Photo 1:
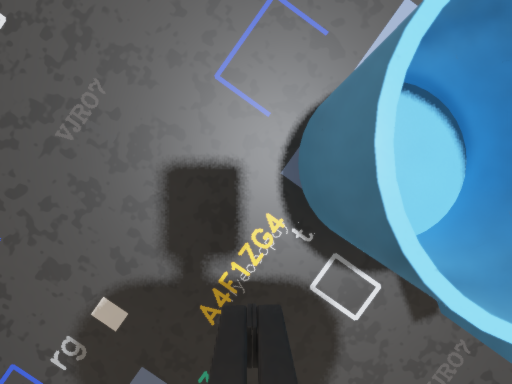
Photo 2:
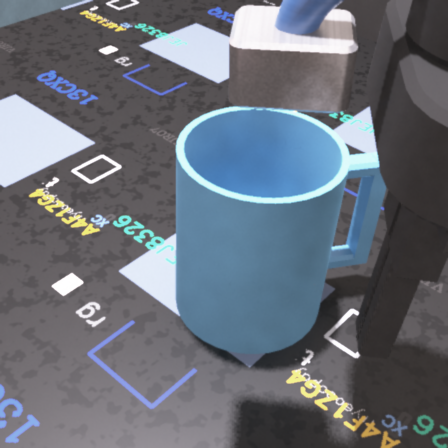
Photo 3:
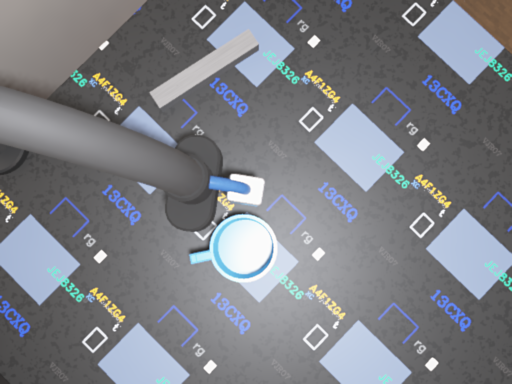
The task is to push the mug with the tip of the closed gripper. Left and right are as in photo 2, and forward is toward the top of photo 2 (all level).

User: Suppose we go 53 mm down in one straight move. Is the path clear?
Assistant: No
